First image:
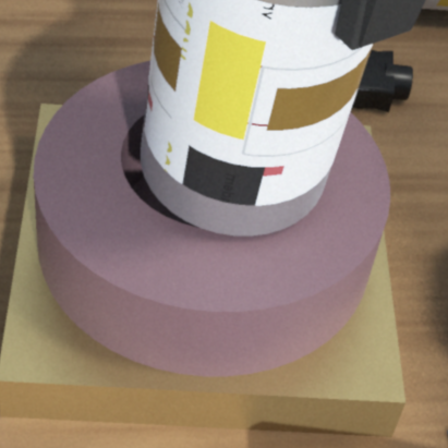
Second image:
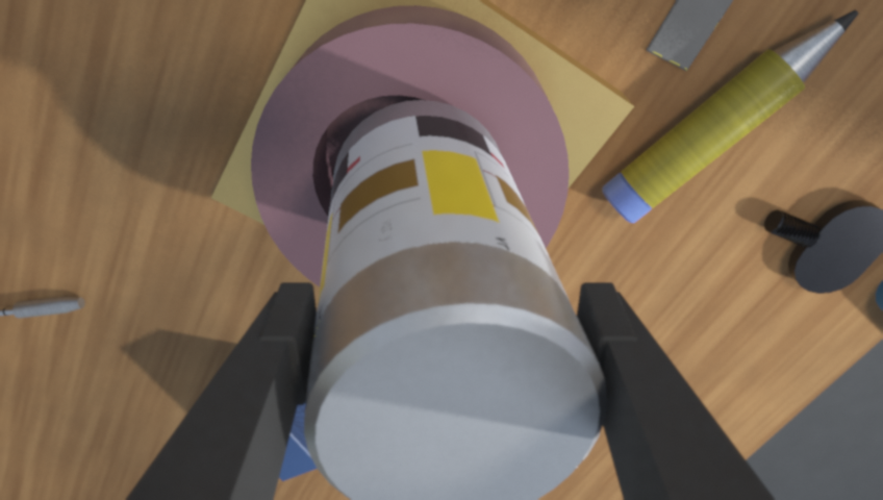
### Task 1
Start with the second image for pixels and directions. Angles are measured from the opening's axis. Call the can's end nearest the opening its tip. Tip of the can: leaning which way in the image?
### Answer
Left
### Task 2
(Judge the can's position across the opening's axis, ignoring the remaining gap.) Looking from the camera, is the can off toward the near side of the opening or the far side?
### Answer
Near side
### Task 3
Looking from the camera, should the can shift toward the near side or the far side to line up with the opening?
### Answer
Far side
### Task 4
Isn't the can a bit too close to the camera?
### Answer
Yes
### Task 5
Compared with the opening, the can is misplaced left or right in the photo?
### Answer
Right
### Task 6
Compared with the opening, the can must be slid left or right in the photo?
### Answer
Left
